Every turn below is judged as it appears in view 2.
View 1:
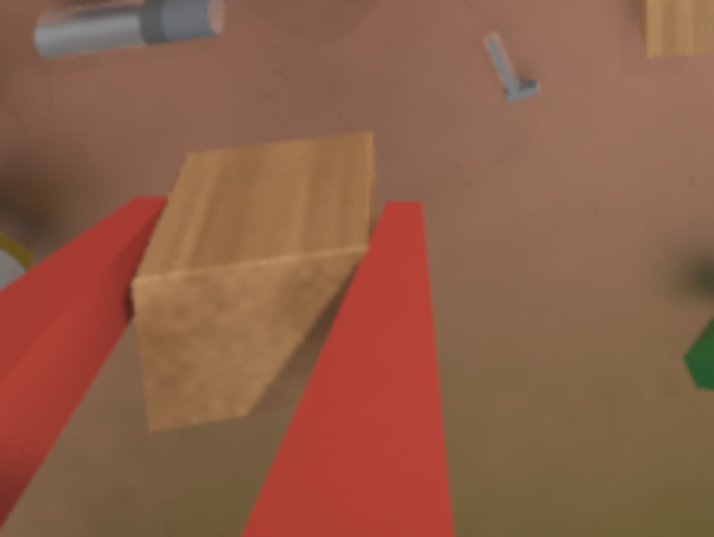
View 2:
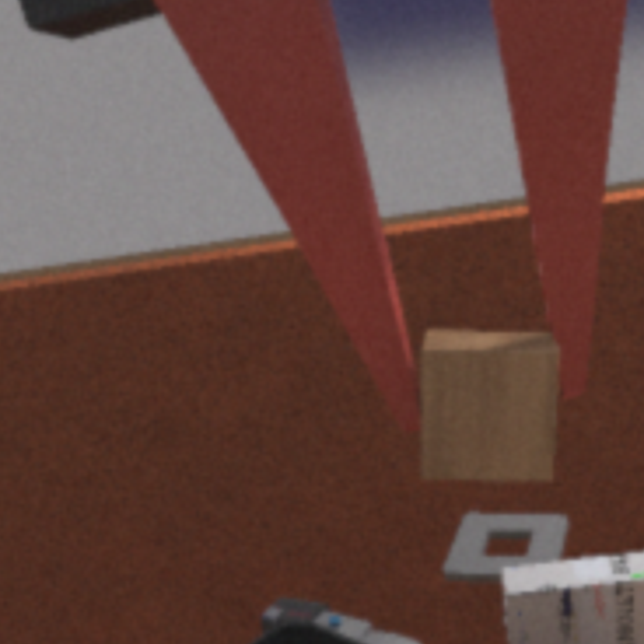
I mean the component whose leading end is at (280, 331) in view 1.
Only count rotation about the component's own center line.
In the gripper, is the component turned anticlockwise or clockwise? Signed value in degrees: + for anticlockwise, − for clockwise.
-13
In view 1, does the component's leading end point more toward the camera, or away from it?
Away
